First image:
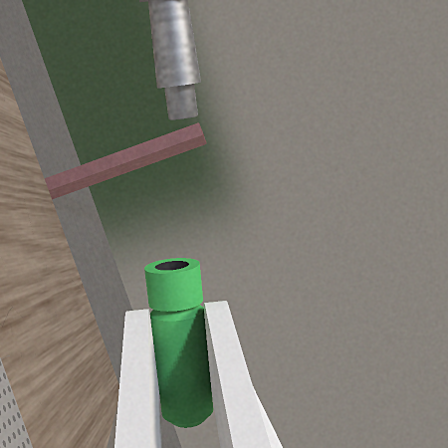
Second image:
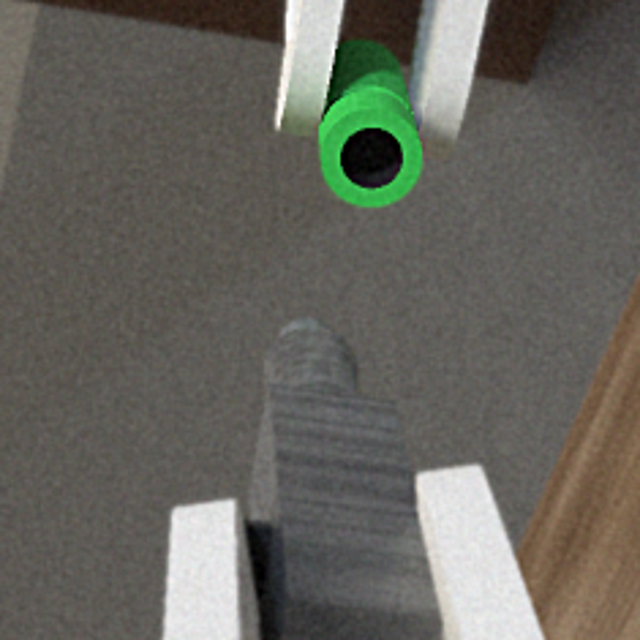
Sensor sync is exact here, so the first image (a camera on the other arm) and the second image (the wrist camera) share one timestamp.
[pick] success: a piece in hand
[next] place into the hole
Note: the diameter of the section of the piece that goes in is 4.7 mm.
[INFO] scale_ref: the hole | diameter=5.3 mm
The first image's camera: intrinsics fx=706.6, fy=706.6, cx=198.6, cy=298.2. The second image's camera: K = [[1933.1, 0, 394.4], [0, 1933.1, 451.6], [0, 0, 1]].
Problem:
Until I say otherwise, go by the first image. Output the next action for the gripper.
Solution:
Swing the piece's back end 2° right, pivoting on its tip. Move the piece 4.1 mm left and 9.3 mm to the near side. Then guide it straight in.
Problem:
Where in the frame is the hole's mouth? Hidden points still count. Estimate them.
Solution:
(172, 265)
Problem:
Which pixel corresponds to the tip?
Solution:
(183, 117)
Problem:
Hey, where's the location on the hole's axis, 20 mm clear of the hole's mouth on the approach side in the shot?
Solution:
(158, 133)
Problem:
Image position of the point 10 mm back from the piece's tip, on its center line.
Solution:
(174, 51)
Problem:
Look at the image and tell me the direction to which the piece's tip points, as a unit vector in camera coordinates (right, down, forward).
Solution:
[0.13, 0.94, 0.31]
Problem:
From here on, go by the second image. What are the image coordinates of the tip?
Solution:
(307, 345)
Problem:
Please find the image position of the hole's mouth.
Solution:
(371, 158)
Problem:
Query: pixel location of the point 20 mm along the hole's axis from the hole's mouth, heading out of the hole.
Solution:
(384, 234)
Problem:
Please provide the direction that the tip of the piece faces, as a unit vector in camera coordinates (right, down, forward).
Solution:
[-0.09, -0.43, 0.90]
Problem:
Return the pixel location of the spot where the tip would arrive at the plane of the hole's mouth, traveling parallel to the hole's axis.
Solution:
(302, 253)
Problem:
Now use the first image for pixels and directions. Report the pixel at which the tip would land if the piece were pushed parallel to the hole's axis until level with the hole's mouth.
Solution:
(195, 248)
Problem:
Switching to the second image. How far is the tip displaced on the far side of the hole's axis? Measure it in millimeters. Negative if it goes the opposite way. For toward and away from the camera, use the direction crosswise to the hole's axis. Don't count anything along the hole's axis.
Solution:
7.7
